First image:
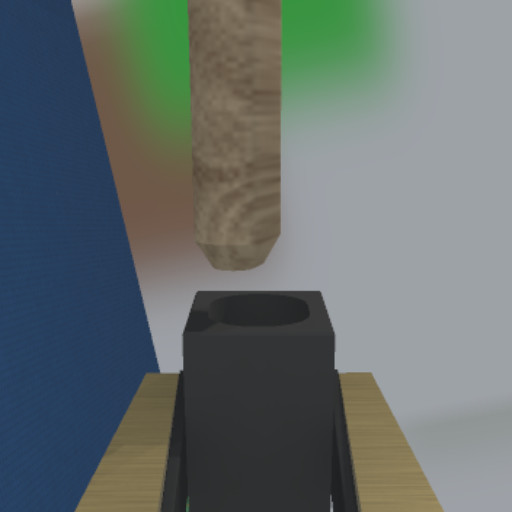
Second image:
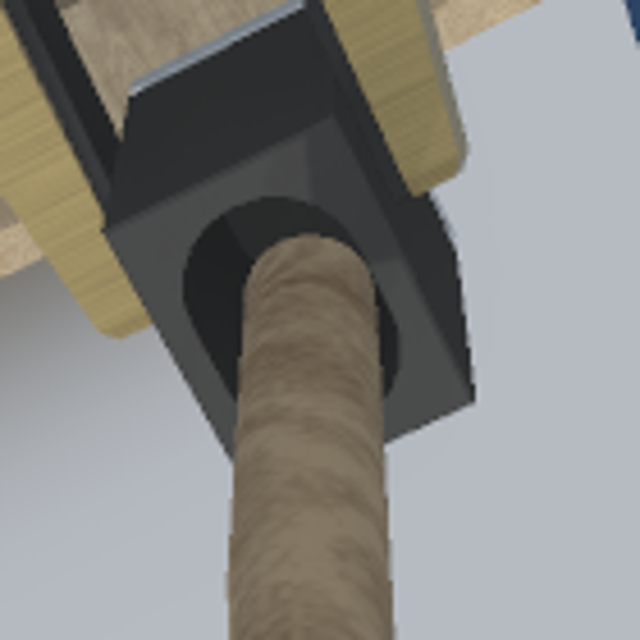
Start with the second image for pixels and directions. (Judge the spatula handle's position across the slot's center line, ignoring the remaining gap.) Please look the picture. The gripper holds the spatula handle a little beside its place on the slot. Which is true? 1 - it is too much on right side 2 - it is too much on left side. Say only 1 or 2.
1
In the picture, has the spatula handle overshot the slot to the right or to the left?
It has overshot to the right.
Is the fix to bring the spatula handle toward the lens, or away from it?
Away from the lens, 3.0 mm.
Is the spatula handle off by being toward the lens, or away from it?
Toward the lens, 3.0 mm.
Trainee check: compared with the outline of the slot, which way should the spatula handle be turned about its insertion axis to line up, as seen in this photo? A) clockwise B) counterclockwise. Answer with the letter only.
B
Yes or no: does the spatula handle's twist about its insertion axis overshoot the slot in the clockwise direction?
Yes
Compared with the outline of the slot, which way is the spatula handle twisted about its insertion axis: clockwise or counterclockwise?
It's twisted clockwise.
